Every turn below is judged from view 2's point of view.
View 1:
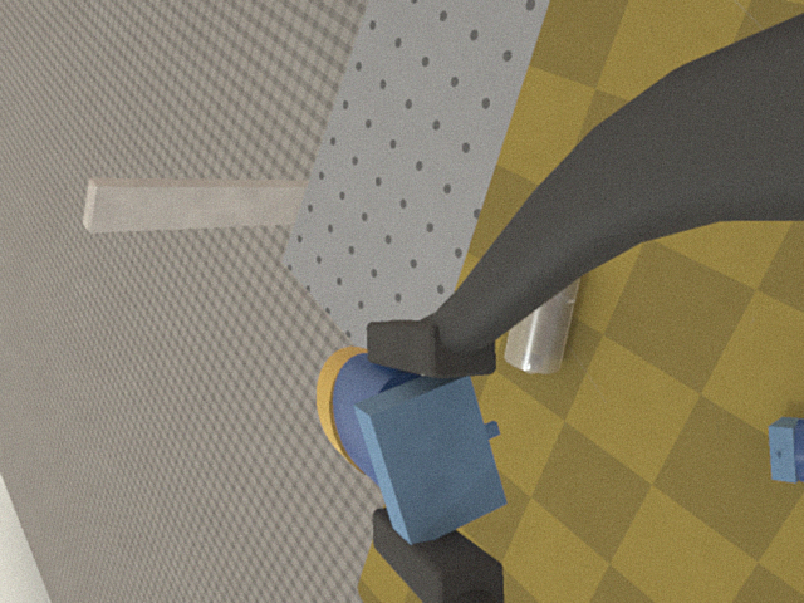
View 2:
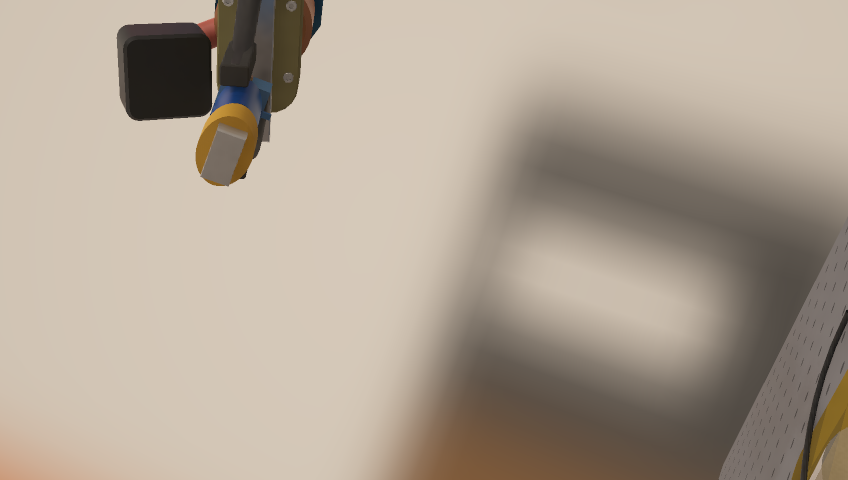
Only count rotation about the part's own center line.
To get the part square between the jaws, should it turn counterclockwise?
Yes

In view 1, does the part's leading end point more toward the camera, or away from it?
Away

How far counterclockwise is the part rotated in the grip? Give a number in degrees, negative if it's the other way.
-17
